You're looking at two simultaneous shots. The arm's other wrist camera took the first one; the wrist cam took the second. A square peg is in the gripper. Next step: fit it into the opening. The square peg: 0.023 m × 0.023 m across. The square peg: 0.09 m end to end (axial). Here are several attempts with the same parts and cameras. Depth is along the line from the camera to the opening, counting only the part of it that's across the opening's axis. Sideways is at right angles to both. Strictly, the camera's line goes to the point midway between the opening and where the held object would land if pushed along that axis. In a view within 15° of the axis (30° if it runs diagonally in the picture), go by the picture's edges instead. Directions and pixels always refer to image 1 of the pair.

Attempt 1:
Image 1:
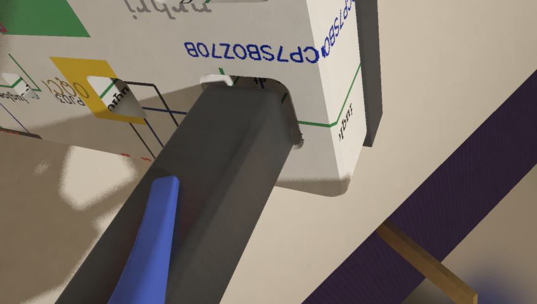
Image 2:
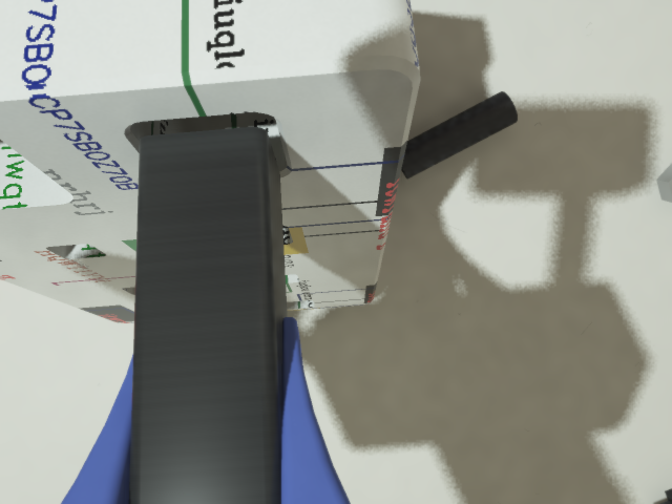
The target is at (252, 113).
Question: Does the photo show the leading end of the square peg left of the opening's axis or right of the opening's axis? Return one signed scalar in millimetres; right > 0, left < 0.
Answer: 0.0
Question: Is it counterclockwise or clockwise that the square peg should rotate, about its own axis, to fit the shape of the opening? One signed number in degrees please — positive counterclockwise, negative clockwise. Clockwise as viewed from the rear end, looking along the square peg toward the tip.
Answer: 0
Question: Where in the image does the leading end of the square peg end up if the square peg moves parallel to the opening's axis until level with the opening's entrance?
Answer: (252, 113)

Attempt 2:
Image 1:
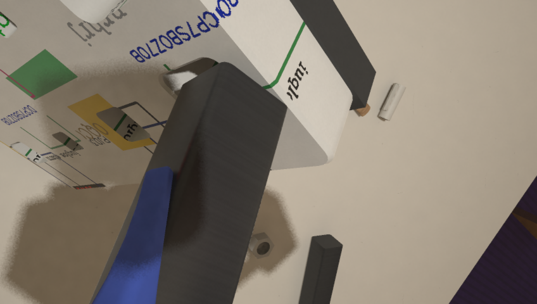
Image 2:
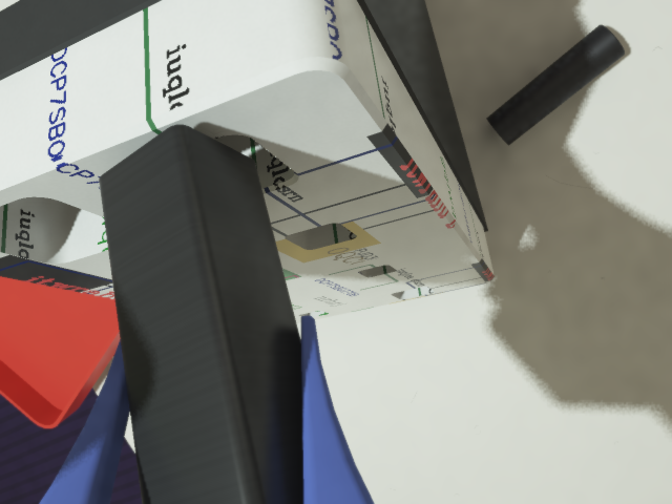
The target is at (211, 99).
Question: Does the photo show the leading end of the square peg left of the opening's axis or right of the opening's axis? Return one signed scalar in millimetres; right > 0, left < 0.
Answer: +5.3
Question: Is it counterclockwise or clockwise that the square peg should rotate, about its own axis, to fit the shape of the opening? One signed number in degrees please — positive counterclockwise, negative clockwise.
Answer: -7
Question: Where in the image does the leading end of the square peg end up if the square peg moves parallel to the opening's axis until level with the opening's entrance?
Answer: (239, 87)

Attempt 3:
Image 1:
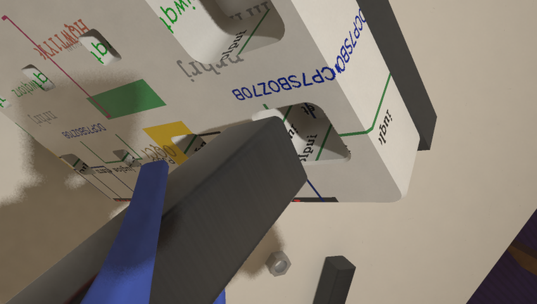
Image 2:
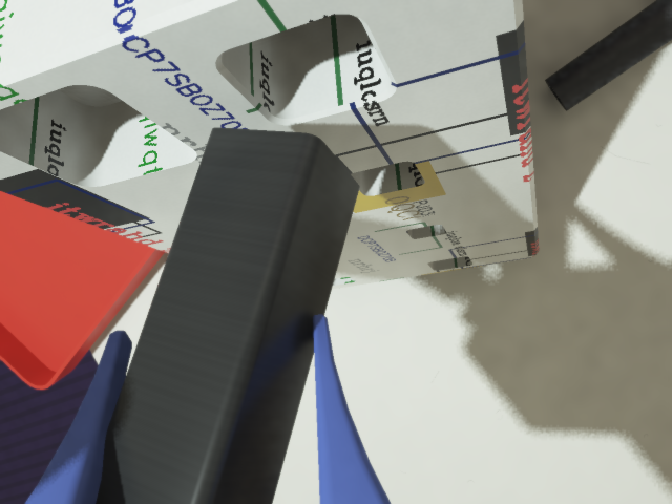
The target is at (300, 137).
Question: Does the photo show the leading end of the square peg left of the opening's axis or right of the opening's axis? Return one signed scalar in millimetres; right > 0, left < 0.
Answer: -7.8
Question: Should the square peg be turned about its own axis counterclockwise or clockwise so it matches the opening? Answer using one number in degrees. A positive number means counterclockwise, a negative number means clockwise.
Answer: -2
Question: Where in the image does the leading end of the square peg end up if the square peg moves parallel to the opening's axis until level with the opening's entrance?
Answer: (280, 123)

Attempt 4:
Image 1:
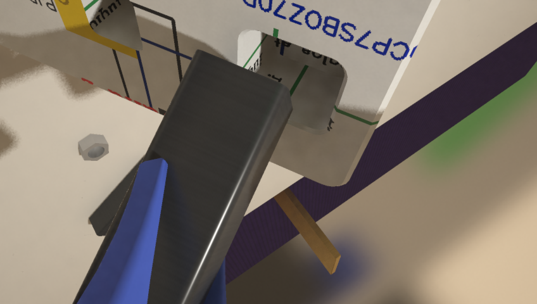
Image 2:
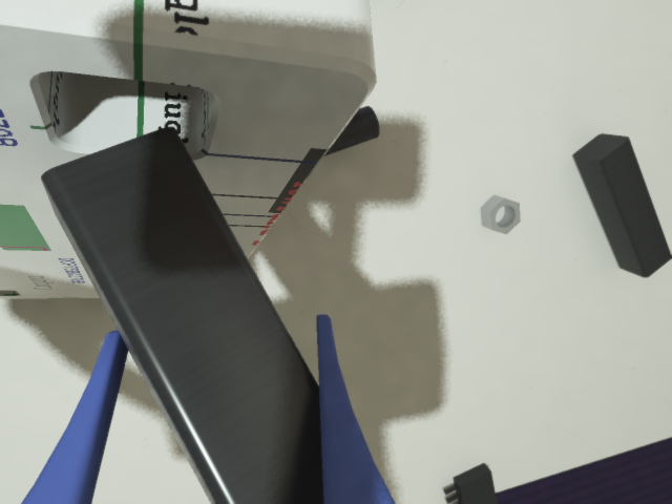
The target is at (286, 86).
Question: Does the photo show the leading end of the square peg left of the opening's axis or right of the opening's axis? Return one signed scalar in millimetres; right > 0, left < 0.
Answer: -8.5
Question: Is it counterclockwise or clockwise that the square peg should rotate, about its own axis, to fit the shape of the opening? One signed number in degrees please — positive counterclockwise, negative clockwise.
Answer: +1
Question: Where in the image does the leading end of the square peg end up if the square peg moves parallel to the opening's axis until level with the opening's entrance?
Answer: (259, 66)

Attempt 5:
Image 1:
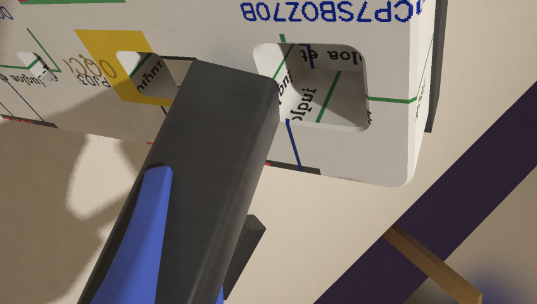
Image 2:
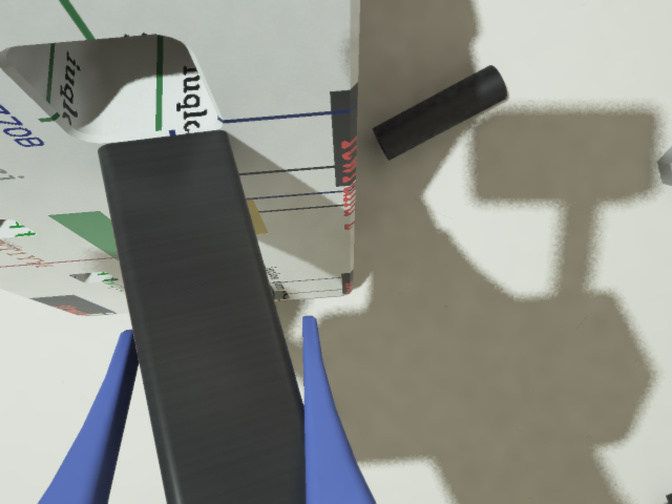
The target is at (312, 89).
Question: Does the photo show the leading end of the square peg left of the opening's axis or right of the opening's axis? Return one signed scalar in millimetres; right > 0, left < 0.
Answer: -16.4
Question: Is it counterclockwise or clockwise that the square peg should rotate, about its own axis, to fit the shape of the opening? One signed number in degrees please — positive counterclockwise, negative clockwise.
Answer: +17
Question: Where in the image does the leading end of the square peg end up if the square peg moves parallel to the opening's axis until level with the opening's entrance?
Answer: (243, 85)
